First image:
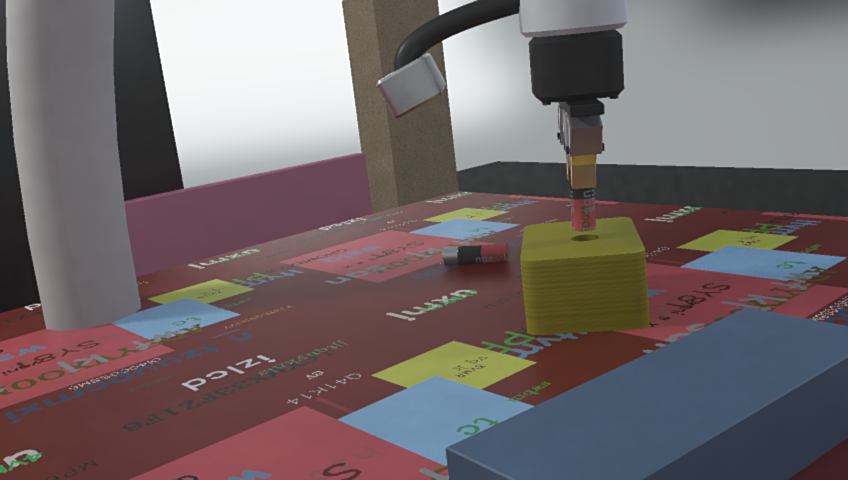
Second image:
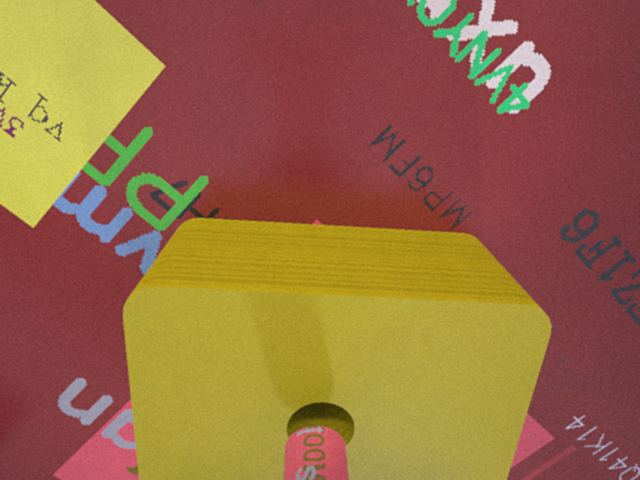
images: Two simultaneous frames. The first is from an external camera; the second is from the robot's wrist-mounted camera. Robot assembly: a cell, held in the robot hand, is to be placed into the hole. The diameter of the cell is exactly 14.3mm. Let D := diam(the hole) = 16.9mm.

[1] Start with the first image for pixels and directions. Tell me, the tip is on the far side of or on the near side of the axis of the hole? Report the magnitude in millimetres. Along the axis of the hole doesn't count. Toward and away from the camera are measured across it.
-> near side, 1.4 mm

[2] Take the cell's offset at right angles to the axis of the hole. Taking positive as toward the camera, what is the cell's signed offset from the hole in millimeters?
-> +1.4 mm
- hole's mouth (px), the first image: (584, 237)
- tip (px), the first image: (584, 228)
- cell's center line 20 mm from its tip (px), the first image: (582, 196)
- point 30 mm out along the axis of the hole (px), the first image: (580, 189)
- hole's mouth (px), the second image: (320, 429)
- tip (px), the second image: (315, 447)
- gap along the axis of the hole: 5.8 mm
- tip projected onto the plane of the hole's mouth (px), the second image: (314, 429)
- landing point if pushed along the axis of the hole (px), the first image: (584, 238)
